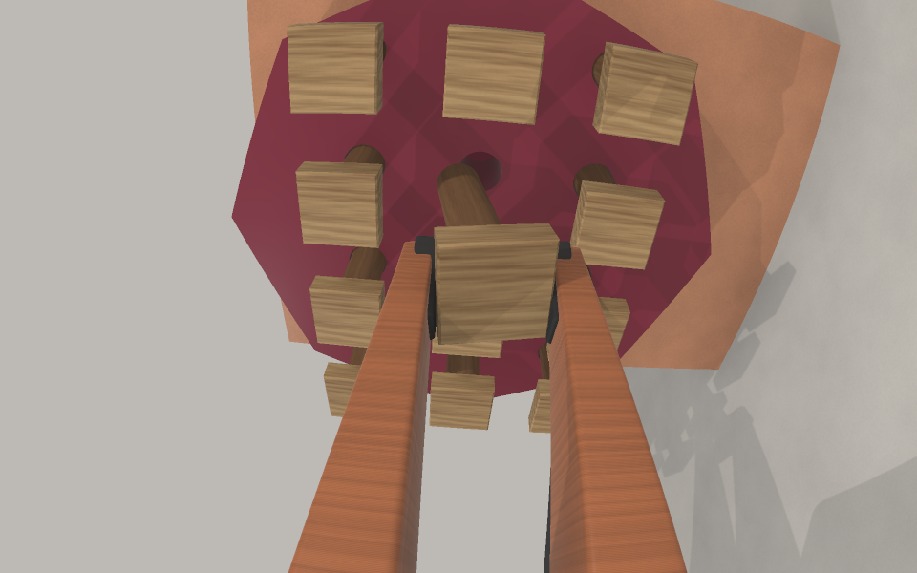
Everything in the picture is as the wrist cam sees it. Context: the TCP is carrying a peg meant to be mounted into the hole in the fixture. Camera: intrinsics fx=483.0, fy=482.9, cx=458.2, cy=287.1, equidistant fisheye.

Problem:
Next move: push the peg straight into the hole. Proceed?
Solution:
Not yet. Tilt the peg's rear end 8.9 deg to the left and 4.2 deg away from the viewer, pivoting on its tip. Move the peg 6.8 mm to the right and 0.6 mm away from the viewer. Then slide it straight in.
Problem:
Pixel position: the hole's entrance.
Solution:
(479,171)
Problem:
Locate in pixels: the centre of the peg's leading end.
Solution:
(458,183)
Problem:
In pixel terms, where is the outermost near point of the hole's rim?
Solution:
(481,151)
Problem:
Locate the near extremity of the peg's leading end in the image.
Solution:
(458,163)
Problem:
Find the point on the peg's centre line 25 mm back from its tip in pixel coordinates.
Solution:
(469,214)
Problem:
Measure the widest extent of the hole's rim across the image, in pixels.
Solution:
44
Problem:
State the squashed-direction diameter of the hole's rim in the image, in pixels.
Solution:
40
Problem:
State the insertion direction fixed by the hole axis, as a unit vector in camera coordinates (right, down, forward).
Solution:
[0.04, -0.58, 0.81]
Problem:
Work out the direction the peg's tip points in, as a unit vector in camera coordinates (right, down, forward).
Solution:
[-0.12, -0.52, 0.85]
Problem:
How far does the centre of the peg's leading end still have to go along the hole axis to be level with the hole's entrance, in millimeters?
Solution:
12.6 mm
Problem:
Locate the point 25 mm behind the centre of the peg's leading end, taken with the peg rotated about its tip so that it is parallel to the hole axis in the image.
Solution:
(454,220)
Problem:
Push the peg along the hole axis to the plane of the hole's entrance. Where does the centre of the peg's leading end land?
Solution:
(459,169)
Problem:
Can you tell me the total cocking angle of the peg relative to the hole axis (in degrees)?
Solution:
9.8
